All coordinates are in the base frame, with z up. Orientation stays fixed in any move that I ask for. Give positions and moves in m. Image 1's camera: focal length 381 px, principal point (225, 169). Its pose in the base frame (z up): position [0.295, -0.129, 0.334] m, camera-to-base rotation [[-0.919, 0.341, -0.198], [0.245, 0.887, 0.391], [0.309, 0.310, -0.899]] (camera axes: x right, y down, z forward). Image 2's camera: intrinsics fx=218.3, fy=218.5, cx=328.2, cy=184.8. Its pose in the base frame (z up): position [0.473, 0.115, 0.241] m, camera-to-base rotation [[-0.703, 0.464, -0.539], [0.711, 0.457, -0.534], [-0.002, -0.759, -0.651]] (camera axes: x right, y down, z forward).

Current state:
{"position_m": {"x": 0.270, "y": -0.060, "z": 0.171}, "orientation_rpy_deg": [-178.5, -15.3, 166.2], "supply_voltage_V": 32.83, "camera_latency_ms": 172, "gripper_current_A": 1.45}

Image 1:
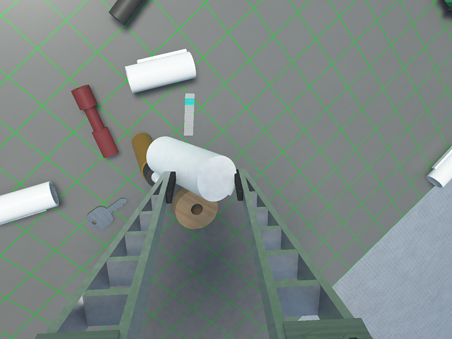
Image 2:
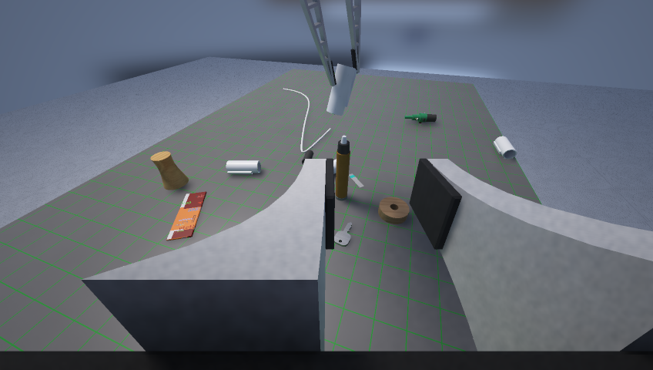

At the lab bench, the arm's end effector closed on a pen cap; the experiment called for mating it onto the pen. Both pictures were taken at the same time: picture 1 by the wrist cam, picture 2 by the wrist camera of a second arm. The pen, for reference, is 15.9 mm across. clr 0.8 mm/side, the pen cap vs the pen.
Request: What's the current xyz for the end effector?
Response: {"x": 0.270, "y": -0.060, "z": 0.171}

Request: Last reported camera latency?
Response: 172 ms
